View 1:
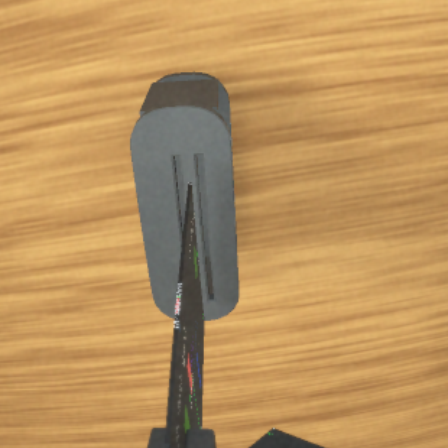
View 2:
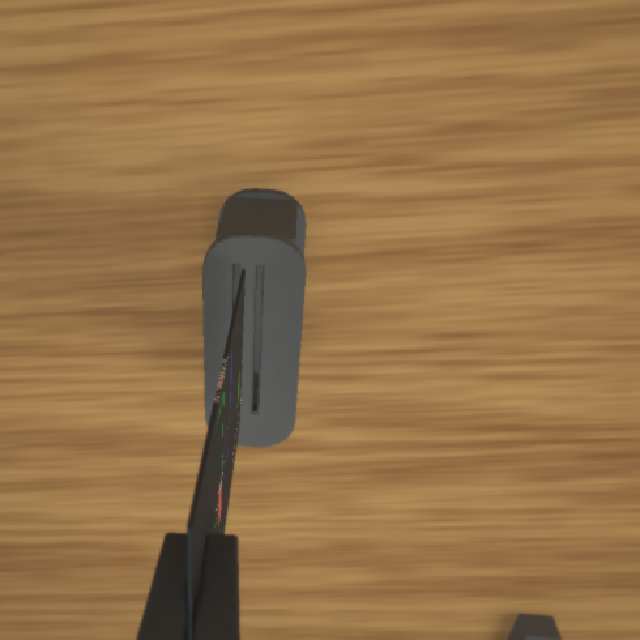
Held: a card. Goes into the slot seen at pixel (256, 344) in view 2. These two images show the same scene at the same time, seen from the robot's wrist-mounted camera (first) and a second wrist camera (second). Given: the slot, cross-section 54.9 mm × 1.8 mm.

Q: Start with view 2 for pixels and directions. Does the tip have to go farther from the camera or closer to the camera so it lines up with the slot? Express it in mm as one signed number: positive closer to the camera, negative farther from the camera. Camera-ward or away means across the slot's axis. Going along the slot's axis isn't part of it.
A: -3.0
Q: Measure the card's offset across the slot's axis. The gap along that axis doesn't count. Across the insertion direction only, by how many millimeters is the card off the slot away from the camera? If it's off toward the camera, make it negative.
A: -3.0 mm
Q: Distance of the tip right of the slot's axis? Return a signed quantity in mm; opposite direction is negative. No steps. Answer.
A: -4.4
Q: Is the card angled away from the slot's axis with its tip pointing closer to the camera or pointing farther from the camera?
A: Farther
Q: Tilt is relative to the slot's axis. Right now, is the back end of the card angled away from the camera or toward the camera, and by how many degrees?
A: Toward the camera, 3.0 degrees
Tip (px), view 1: (196, 257)
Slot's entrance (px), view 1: (184, 235)
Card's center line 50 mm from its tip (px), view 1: (190, 382)
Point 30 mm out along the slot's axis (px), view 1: (178, 292)
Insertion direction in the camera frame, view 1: [-0.06, -0.45, 0.89]
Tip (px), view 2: (241, 351)
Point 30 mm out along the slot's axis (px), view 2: (248, 411)
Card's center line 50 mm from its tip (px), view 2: (219, 479)
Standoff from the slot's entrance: 8.4 mm
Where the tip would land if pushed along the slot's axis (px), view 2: (243, 334)
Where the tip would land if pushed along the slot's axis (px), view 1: (197, 243)
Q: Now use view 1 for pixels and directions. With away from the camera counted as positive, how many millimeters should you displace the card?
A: -2.7 mm
